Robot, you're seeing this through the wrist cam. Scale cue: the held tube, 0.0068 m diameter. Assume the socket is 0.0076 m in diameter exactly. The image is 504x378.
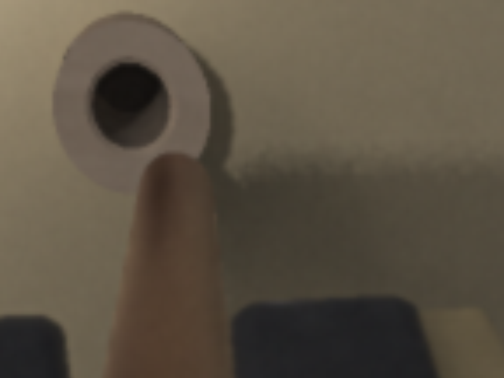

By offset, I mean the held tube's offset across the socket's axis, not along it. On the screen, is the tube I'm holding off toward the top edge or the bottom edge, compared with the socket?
bottom

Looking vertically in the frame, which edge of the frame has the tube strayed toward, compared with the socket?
The bottom edge

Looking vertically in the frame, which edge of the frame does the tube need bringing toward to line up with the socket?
The top edge

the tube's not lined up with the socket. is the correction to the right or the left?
to the left

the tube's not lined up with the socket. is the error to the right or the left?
to the right

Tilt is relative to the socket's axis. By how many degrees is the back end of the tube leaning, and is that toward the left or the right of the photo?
3.5°, toward the left.

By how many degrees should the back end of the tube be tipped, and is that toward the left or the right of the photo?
3.5°, toward the right.
